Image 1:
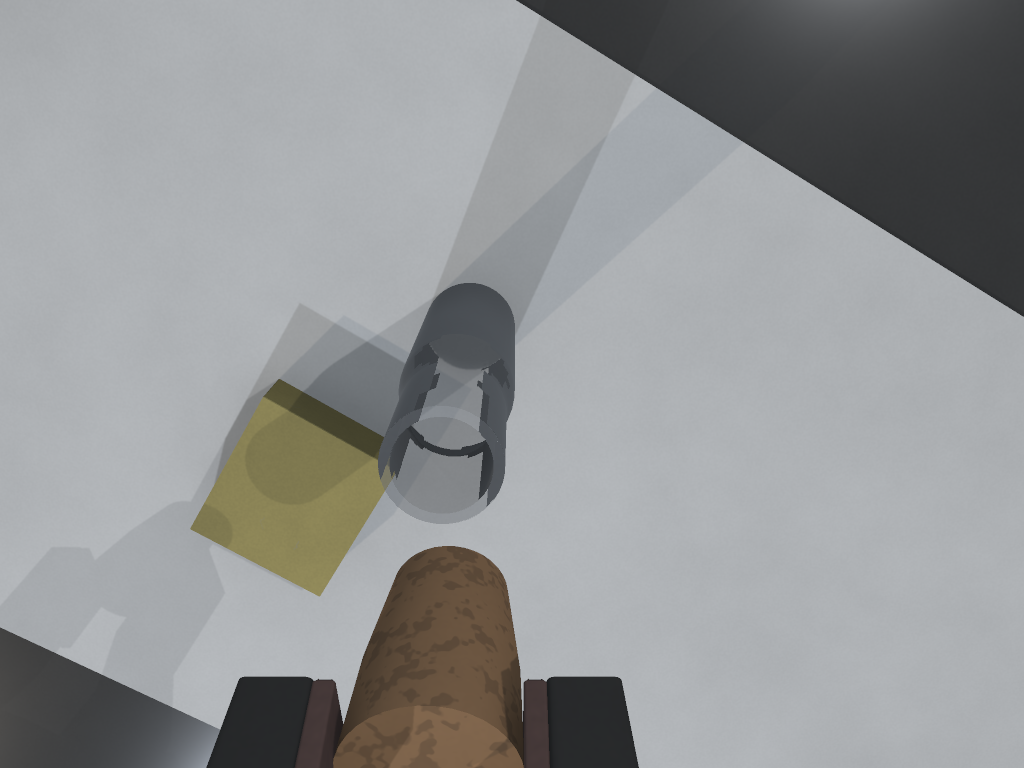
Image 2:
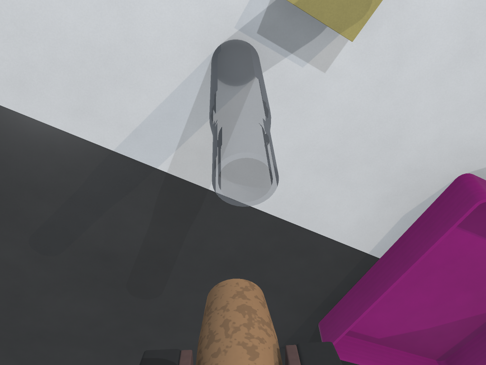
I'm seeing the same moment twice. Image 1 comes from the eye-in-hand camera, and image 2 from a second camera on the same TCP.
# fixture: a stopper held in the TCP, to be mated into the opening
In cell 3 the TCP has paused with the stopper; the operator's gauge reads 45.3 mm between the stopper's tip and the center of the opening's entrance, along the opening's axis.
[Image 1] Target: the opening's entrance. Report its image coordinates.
(441, 466)
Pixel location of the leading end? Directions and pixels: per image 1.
(450, 593)
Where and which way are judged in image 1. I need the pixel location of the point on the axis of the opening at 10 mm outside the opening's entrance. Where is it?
(436, 490)
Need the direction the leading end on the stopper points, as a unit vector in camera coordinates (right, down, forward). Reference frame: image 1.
[0.01, -0.43, 0.90]
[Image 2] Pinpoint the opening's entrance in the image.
(245, 180)
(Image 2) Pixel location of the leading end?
(235, 301)
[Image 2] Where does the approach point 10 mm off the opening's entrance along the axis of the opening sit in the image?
(247, 200)
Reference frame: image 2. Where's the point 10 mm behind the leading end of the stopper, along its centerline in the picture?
(237, 334)
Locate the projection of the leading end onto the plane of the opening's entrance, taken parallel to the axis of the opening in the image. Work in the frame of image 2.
(231, 186)
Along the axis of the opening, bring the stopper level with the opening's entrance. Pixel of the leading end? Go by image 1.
(468, 454)
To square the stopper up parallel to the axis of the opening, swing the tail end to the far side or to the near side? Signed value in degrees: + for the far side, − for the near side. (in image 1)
-8
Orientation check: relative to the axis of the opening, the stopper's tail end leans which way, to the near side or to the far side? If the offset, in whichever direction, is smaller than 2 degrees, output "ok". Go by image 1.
Far side
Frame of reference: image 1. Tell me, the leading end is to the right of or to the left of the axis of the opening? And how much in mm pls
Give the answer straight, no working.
4.2 mm right
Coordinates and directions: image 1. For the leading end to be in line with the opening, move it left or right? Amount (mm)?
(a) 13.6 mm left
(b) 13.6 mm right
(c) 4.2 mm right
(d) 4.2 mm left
d
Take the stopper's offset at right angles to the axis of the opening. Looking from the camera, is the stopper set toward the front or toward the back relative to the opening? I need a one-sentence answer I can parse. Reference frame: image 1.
It is set toward the front.
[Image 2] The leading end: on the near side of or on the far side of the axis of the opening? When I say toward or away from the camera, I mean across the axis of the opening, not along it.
Far side
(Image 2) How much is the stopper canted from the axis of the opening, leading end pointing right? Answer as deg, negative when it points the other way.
-1
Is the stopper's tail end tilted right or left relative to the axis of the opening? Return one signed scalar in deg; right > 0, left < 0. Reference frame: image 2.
1
